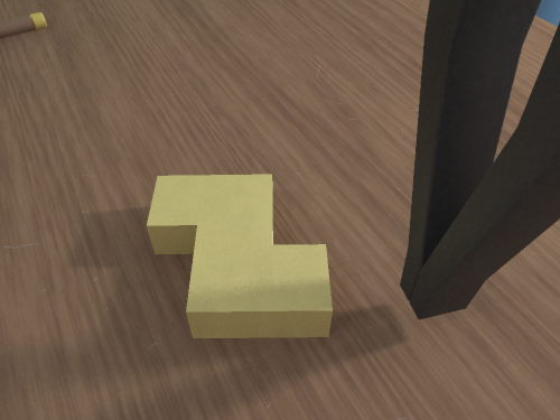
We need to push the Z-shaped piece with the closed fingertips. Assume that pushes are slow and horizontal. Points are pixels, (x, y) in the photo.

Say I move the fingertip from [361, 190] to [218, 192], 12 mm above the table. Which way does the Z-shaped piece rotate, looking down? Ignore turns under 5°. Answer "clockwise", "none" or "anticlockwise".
anticlockwise
